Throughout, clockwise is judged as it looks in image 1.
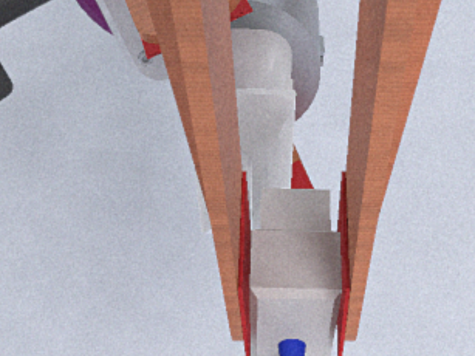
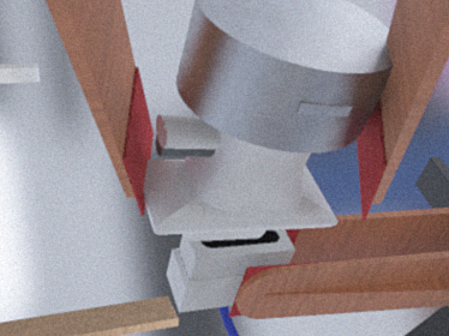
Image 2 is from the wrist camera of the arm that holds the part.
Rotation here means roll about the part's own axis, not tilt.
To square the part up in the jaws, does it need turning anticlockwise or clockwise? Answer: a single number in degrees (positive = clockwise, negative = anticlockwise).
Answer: -21
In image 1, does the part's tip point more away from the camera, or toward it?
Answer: Toward
